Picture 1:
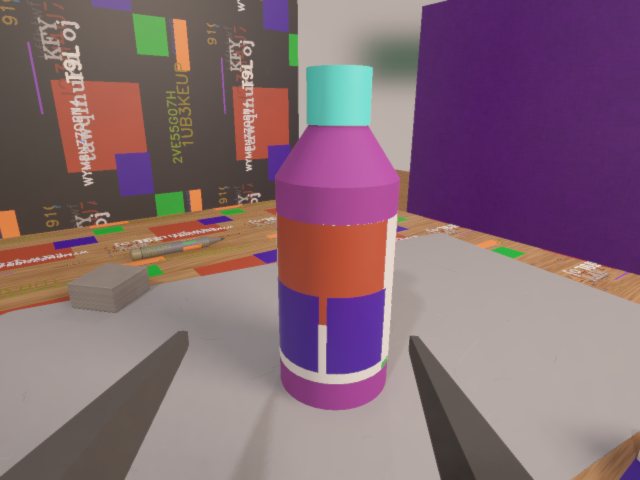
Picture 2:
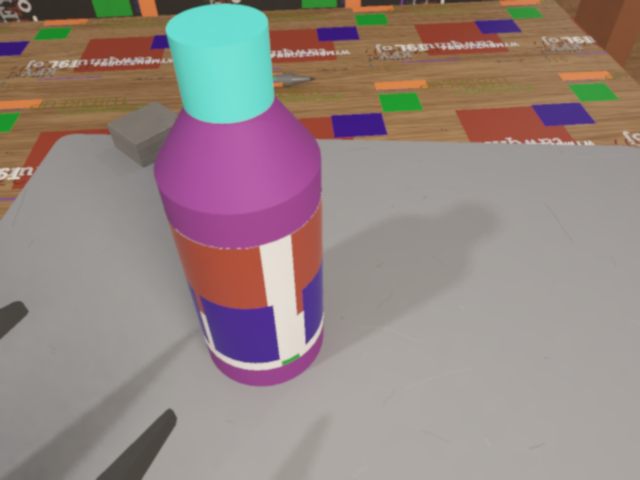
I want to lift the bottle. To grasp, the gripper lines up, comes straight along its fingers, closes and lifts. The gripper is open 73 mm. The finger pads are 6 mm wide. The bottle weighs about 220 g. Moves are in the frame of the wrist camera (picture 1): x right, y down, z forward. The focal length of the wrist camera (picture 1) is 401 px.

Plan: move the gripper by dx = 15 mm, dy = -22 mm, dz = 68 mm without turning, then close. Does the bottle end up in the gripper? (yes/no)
yes
